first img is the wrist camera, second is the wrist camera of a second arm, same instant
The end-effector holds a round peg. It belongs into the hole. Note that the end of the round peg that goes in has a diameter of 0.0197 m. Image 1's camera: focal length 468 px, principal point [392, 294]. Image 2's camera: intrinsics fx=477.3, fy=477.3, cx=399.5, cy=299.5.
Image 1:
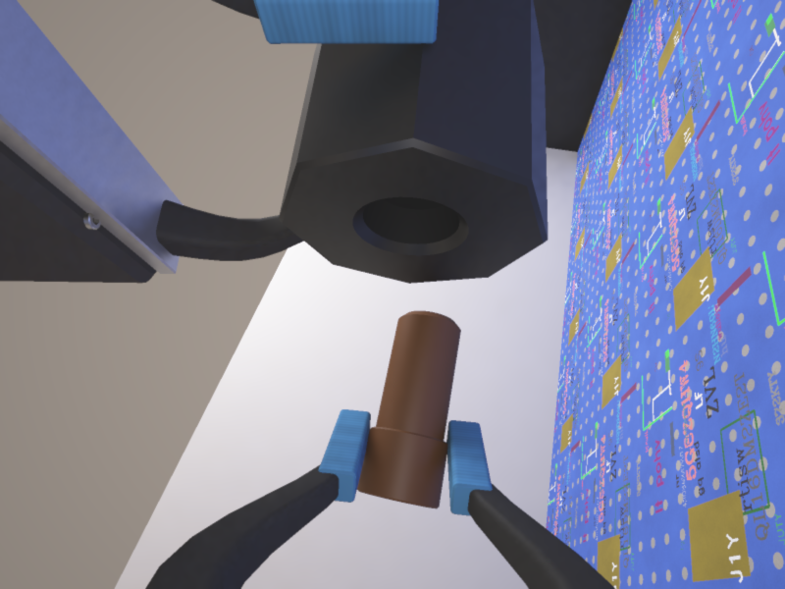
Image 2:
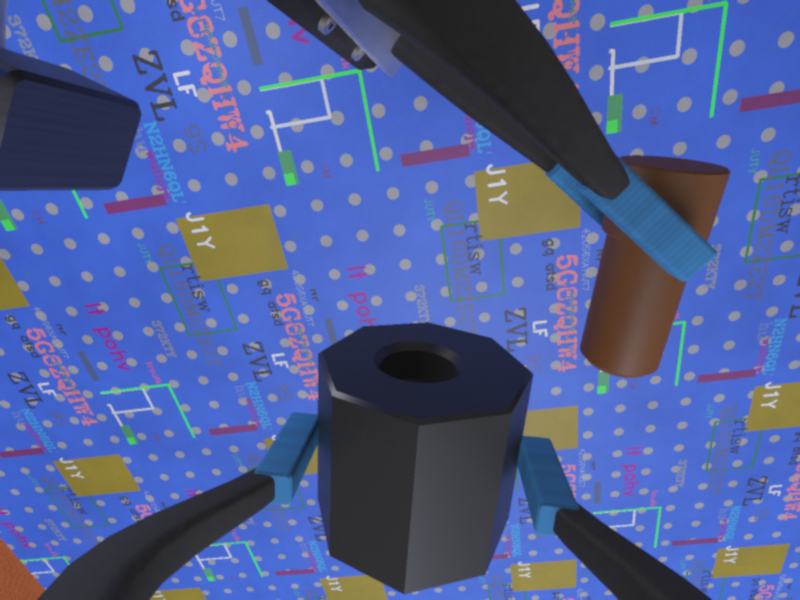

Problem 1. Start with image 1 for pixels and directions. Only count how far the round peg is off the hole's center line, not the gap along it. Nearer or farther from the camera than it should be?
farther
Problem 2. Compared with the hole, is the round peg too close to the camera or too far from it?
Too far
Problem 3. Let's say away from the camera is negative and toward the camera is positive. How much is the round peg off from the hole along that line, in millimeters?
-52.7 mm
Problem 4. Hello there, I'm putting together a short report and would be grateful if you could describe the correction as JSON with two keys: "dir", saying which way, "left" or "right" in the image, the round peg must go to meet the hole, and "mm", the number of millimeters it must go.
{"dir": "left", "mm": 6.9}
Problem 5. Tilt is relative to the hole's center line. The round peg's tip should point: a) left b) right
a
